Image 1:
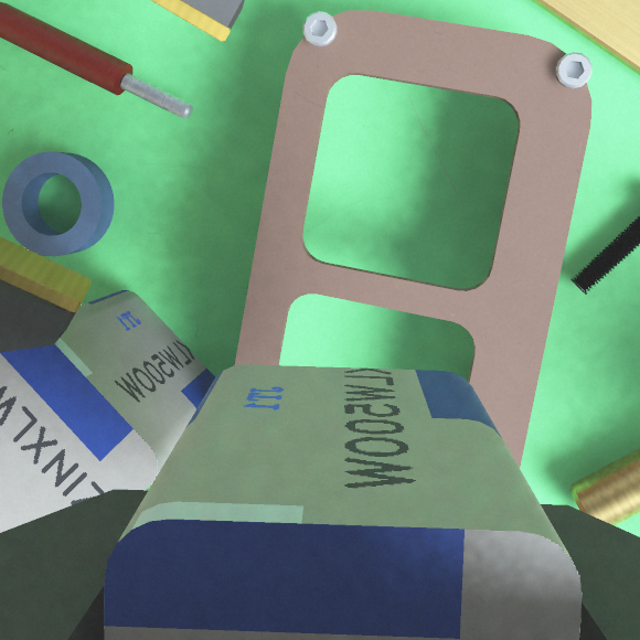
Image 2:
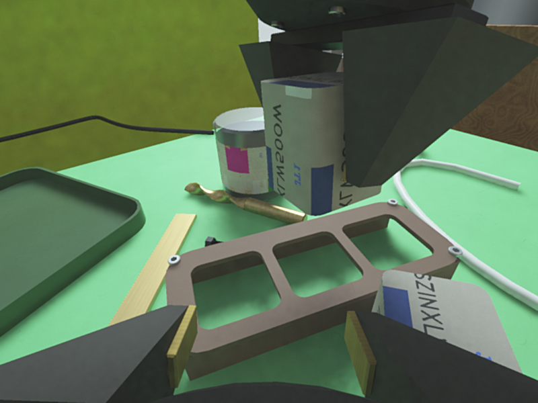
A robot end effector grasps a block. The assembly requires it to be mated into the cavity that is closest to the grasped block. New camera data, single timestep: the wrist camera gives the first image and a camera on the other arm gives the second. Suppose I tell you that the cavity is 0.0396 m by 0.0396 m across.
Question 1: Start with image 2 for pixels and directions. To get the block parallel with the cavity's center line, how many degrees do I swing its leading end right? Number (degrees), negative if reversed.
-3.0
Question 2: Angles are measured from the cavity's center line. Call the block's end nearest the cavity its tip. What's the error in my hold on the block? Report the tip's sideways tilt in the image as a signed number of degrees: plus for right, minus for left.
3.0°
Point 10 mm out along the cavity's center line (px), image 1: [362, 416]
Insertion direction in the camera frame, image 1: [0.12, -0.05, 0.99]
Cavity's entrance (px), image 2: [315, 260]
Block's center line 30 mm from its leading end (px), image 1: [338, 633]
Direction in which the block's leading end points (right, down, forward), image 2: [0.07, 0.87, 0.48]
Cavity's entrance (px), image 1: [366, 400]
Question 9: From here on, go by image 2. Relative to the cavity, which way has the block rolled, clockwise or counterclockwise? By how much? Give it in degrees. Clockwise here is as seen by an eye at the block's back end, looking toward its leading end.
Counterclockwise, 8.7 deg
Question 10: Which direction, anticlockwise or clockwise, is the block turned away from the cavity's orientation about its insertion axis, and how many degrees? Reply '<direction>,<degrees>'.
anticlockwise,8.7
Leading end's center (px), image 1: [339, 499]
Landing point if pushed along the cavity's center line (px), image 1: [364, 400]
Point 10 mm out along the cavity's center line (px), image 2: [316, 246]
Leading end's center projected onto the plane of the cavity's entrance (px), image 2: [315, 260]
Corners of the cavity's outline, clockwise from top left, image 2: [269, 245], [329, 229], [368, 276], [297, 300]
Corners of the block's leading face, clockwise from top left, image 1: [208, 363], [479, 371], [468, 631], [204, 622]
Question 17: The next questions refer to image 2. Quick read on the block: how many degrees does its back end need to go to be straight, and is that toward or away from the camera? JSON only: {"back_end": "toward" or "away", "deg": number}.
{"back_end": "toward", "deg": 5.4}
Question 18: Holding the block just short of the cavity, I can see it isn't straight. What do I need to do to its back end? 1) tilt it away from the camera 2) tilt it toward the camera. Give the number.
2
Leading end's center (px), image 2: [321, 187]
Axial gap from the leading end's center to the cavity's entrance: 47 mm
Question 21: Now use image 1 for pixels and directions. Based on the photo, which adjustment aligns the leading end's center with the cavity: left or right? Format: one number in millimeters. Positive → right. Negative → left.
0
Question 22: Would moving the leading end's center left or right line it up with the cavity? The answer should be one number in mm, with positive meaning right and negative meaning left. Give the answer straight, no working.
0
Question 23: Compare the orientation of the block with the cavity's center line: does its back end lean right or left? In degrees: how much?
Right, 6.2 deg
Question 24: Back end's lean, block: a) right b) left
a
